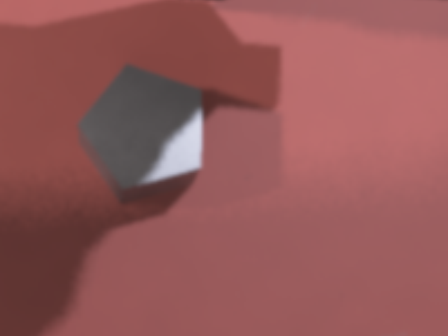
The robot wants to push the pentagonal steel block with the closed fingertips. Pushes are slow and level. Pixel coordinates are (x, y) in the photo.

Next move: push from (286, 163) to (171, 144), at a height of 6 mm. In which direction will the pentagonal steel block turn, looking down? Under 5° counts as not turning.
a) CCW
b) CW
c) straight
c
